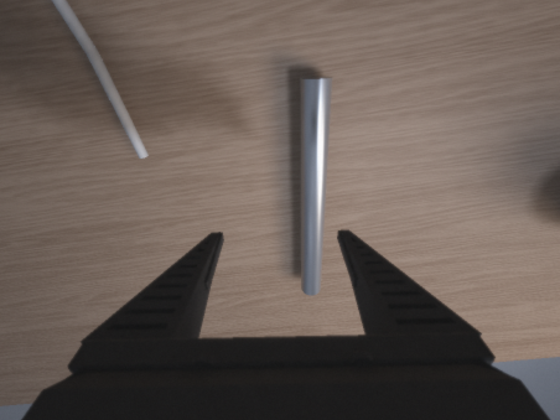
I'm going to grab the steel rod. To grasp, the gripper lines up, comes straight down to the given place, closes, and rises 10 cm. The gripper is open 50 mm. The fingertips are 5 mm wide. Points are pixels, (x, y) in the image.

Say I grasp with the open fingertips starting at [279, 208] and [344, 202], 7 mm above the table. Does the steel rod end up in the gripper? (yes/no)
yes
